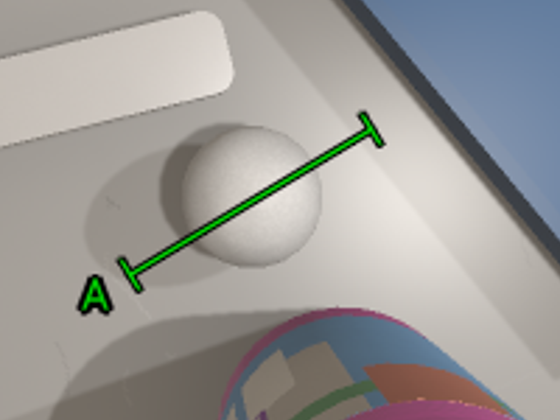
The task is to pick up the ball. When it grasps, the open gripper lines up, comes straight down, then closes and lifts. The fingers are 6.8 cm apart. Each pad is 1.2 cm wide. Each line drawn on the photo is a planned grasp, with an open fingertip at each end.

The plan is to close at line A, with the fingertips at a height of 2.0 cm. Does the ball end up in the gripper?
Yes
